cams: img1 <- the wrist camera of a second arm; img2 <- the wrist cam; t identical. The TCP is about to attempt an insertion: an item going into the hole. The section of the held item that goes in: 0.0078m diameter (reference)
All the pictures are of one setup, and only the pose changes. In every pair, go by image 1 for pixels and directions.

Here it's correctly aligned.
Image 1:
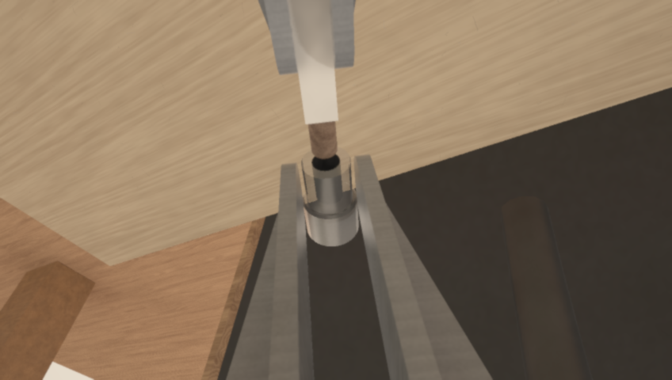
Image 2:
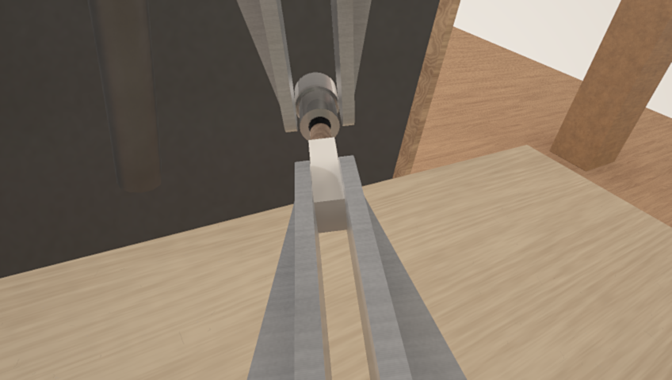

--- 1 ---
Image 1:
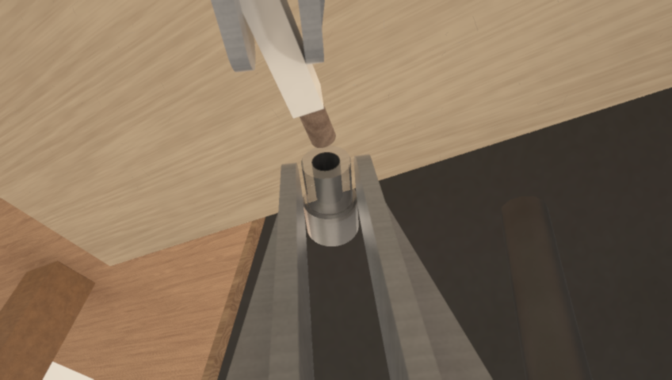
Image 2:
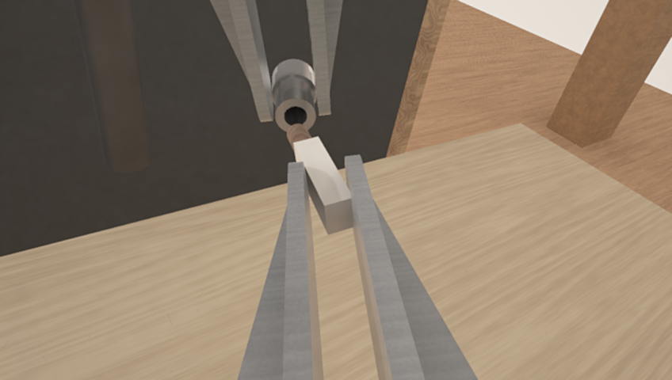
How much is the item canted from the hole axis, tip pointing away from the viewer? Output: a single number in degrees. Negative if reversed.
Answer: 0
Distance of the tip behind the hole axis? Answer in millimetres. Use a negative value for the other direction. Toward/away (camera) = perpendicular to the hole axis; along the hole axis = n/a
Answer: +3
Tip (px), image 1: (324, 139)
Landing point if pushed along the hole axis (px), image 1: (325, 154)

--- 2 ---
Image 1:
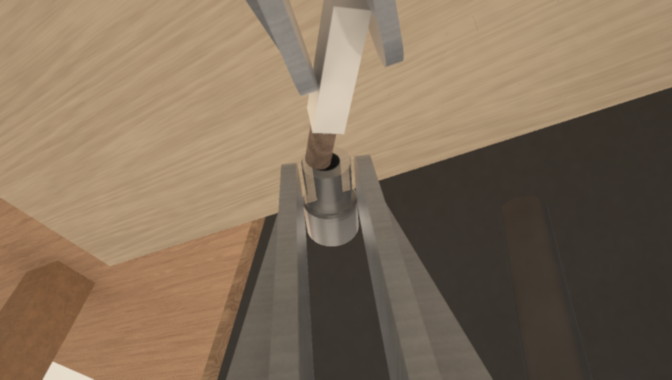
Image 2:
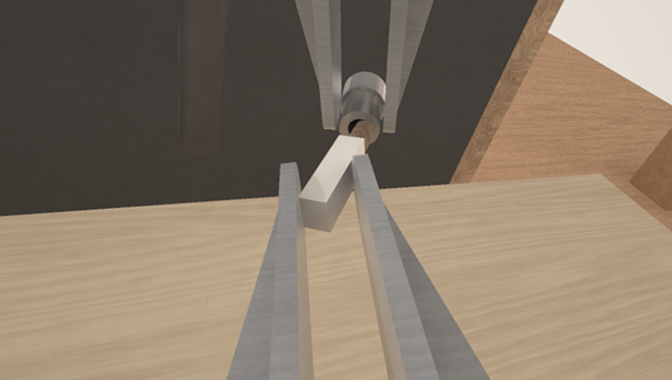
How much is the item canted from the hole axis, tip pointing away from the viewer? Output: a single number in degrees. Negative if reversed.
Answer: -2
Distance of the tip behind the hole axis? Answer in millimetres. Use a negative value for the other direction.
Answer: -1
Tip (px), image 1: (317, 161)
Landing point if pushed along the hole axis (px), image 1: (317, 163)
